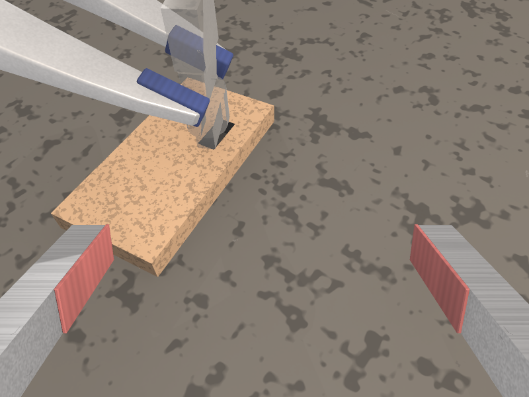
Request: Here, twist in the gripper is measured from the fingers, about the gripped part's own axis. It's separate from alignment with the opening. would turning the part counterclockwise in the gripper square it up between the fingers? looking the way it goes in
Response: no
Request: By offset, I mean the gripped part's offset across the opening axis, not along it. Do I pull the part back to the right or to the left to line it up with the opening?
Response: right
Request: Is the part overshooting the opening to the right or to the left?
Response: left
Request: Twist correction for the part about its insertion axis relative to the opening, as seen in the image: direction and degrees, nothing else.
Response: clockwise 20.6°
